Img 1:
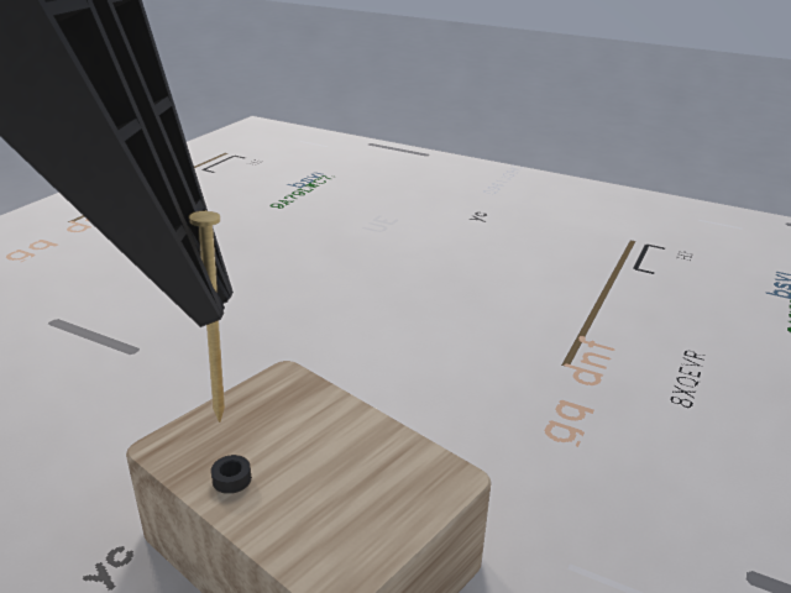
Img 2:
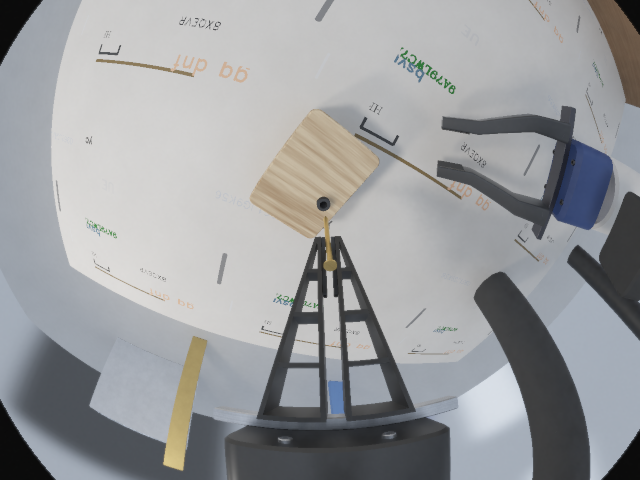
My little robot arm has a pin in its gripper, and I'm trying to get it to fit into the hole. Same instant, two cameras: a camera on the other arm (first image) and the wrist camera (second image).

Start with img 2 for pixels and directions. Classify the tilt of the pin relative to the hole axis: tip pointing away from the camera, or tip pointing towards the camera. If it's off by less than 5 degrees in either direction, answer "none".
none
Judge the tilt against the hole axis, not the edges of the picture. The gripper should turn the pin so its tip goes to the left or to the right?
So the tip goes to the left.
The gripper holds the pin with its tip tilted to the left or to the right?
The tip is tilted to the right.
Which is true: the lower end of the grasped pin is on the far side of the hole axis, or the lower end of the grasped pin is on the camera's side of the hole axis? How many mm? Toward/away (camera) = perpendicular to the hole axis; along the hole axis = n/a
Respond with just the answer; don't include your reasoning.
Far side, 1 mm
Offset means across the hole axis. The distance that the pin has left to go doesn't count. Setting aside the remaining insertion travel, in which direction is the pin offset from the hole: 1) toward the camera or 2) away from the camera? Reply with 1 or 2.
2
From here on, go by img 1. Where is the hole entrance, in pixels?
(230, 468)
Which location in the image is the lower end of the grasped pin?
(219, 421)
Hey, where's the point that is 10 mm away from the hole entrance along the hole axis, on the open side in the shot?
(226, 438)
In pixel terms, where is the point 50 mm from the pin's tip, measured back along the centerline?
(206, 232)
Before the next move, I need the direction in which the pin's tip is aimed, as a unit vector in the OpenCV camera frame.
[-0.06, 0.88, 0.47]
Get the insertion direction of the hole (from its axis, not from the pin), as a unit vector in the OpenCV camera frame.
[-0.03, 0.86, 0.51]
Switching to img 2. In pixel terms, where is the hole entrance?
(323, 205)
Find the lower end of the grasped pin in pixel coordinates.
(325, 216)
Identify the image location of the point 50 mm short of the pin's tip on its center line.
(329, 261)
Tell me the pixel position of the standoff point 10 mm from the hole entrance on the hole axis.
(324, 211)
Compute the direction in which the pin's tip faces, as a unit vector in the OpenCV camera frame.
[-0.05, -0.49, 0.87]
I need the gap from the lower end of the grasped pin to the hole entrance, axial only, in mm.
15 mm
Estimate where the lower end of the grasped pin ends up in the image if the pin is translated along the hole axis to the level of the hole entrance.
(323, 206)
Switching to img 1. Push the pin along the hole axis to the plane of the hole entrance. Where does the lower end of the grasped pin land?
(225, 468)
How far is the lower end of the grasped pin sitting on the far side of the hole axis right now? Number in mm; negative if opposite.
0
